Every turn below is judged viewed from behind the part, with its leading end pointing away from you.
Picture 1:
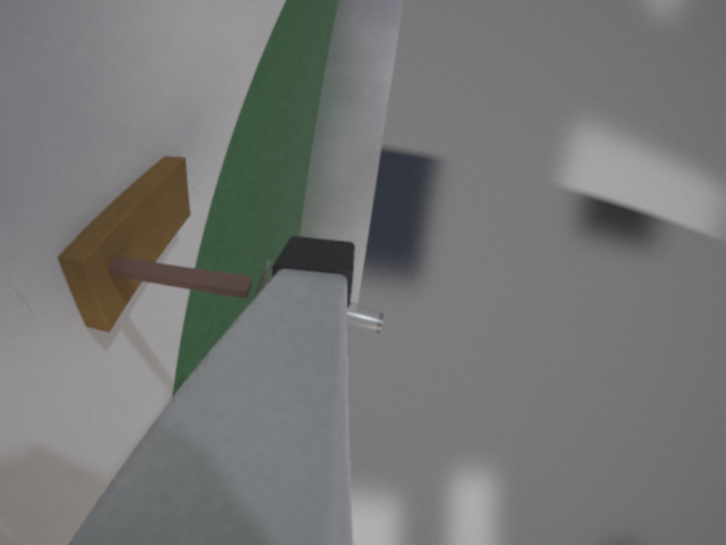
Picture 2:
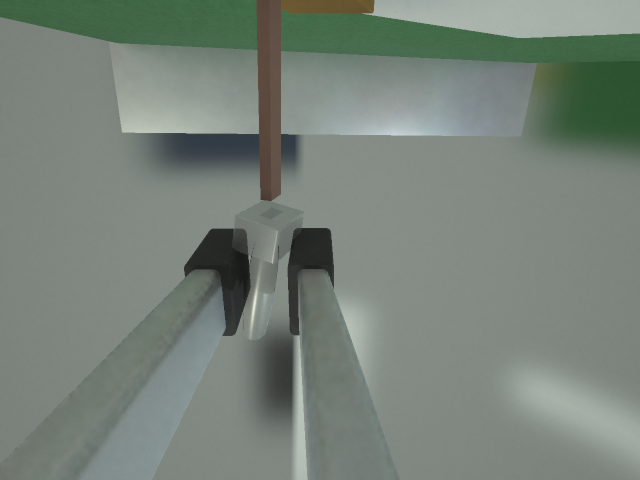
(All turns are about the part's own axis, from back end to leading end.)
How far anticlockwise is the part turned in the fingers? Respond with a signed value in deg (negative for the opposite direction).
20
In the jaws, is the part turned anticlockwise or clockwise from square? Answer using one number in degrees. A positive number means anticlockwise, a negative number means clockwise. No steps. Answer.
20
